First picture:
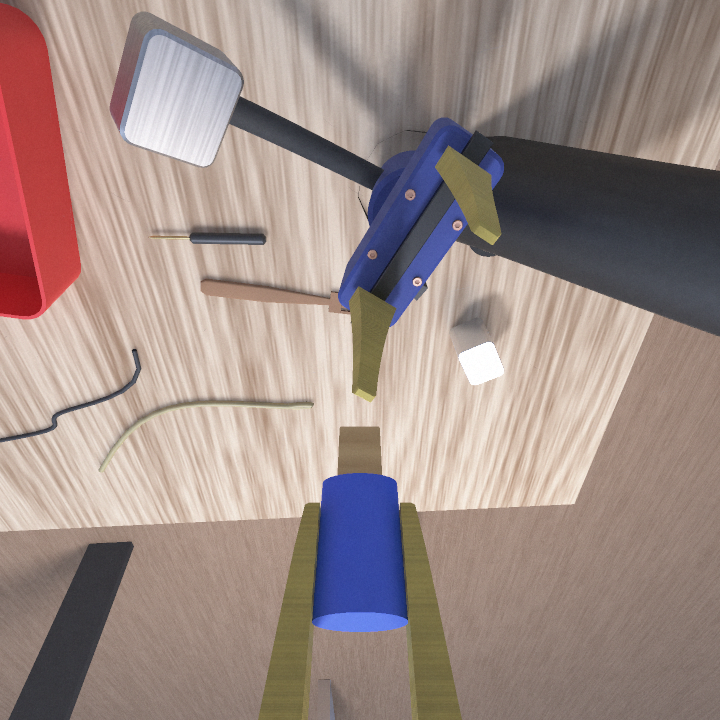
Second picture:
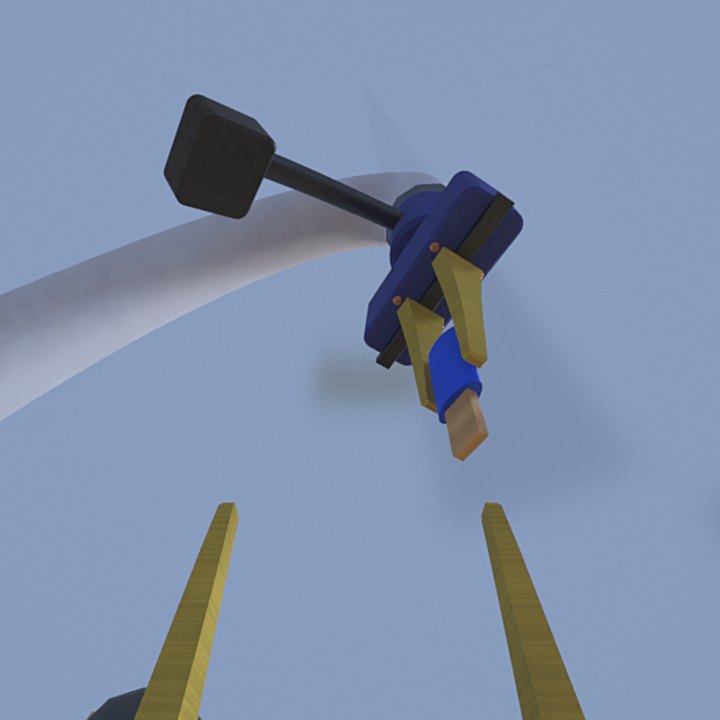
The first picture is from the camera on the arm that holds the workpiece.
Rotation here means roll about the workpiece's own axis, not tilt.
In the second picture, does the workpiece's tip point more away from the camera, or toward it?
Toward

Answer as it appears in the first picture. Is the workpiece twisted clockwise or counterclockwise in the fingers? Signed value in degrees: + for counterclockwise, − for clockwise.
0.0
